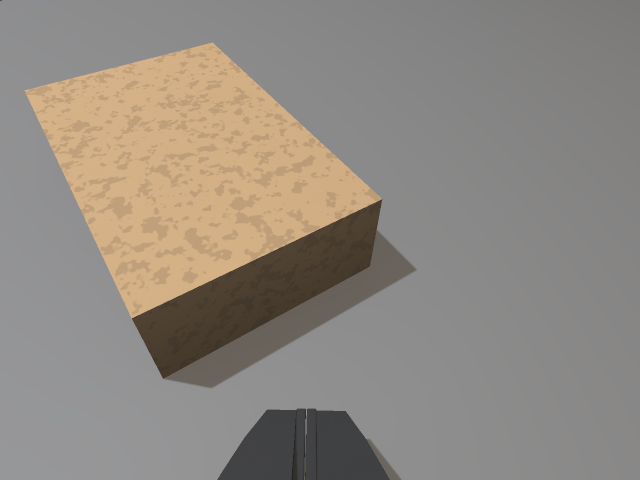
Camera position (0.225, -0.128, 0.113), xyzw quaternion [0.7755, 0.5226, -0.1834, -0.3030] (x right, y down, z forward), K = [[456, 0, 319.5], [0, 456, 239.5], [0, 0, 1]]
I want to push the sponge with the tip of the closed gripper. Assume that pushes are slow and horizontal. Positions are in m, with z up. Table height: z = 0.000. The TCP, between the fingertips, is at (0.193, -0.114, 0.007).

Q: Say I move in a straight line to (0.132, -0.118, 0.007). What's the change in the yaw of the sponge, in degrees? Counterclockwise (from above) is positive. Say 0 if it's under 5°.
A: 0

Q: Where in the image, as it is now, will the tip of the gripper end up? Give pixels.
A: (221, 248)

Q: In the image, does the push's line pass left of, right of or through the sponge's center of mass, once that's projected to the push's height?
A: Through it
